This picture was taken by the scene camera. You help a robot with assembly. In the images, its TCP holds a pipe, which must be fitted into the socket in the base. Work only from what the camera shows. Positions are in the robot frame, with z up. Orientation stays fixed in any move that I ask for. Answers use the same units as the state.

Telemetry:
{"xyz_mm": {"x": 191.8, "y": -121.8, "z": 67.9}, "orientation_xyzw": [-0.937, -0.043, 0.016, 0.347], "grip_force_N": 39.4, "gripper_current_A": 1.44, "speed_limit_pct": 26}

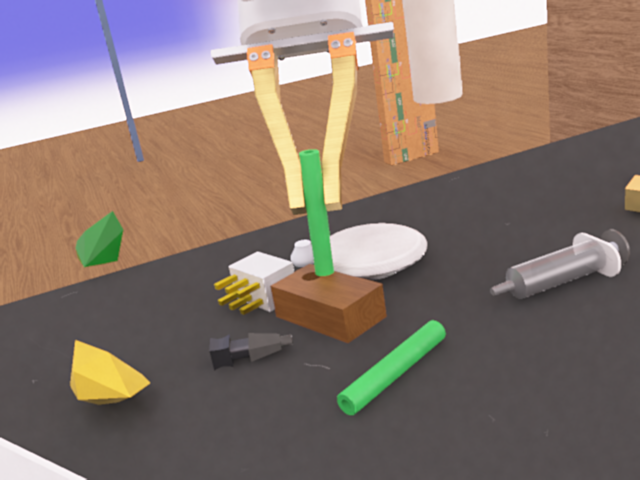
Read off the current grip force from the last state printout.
39.4 N

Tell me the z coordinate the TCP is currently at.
67.9
